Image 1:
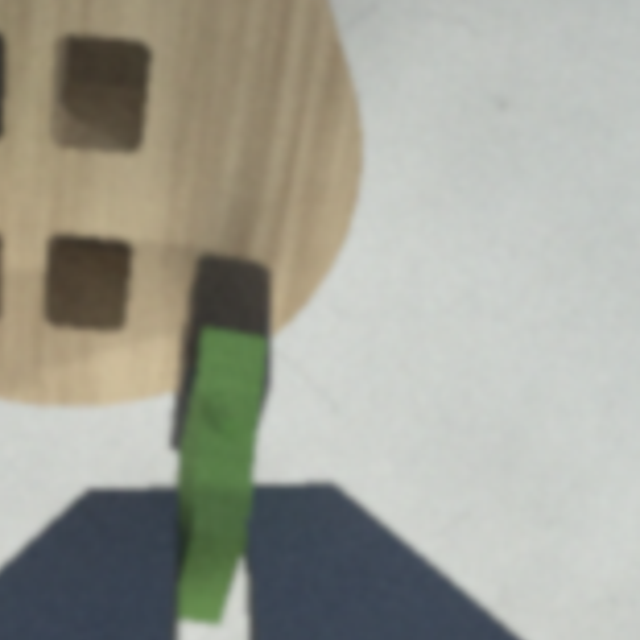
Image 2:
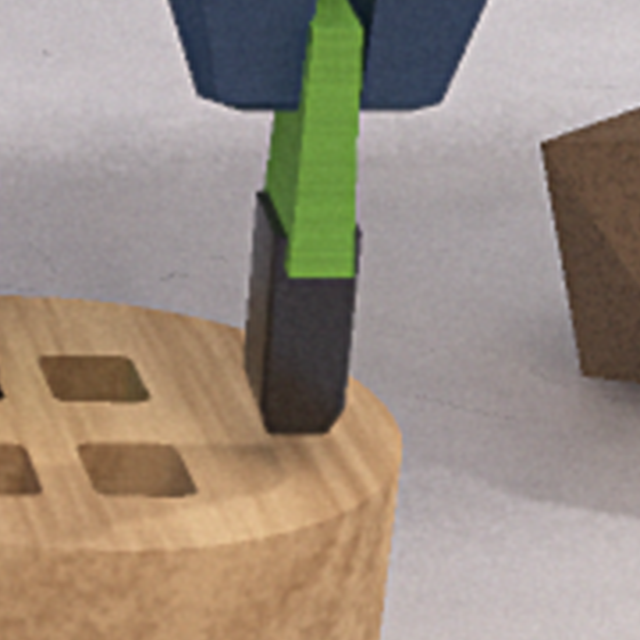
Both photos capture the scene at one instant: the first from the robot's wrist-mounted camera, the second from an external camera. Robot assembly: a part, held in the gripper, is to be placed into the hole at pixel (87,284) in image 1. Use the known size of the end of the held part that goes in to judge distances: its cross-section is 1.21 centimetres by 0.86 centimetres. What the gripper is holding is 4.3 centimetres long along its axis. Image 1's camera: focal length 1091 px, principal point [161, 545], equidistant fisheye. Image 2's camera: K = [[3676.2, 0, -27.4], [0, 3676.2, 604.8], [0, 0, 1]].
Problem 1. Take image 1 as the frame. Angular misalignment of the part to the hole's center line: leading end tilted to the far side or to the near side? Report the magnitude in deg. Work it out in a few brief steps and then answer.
If it were straight, the part would be seen about 33° from end-on
It's seen about 37° from end-on
Its rear end leans 37 - 33 = 4° to the far side, so its leading end points to the near side
So: 4° to the near side
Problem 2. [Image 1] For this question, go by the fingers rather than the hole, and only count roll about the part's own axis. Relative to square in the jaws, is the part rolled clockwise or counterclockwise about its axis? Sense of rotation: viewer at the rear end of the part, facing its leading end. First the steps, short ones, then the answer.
Across its leading end, its midline runs from [199, 282] to [253, 291]
Square in the fingers, that would run from [198, 286] to [254, 287]
So it's rolled about 11° clockwise
So: clockwise
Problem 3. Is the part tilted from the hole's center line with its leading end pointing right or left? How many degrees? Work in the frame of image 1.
2° right
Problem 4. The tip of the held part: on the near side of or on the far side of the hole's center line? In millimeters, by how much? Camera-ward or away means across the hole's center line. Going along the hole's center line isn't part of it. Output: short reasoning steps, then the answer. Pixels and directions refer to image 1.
Image 1: leading end at [226, 286], hole at [87, 284]
Image 2: leading end at [291, 415], hole at [136, 469]
Let g be the gap along the axis, d the offset away from image 1's camera, and s the offset to the right in image 1
s ≈ 16.3 mm
In image 1 it looks -2.5 mm out along the axis: 0.56 g + 0.82 d - 0.09 s = -2.5
In image 2 it looks 6.7 mm out along the axis: 0.93 g - 0.36 d + 0.09 s = 6.7
Solving: g = 4.1 mm, d = -4.0 mm
So: 4.0 mm to the near side
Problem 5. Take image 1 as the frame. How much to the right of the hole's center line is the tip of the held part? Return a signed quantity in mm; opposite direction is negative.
16.3
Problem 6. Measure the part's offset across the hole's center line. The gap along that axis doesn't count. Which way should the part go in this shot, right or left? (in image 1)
It should go left.
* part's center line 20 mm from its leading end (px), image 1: [219, 405]
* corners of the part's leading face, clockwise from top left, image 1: [205, 251], [261, 261], [246, 321], [193, 312]
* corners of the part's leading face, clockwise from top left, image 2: [252, 396], [314, 396], [330, 434], [266, 434]
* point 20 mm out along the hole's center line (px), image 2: [153, 277]
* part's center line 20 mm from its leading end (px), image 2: [307, 229]
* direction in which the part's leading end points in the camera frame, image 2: [-0.04, 0.88, 0.47]
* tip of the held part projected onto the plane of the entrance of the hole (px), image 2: [287, 453]
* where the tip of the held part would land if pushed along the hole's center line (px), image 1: [226, 267]
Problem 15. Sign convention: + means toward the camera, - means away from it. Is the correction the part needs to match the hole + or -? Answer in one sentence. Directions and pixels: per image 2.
The correction is +.
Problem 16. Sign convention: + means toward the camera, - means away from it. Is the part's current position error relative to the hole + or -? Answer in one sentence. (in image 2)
The error is -.
